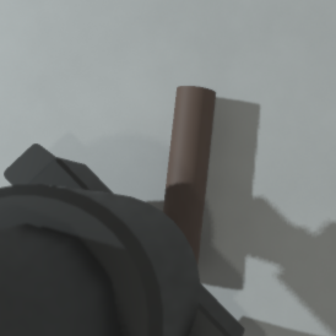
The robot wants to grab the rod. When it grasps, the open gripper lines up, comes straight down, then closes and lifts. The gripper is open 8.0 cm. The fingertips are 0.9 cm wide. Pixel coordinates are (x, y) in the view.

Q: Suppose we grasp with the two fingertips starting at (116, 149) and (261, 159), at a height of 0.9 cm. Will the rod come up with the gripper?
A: Yes
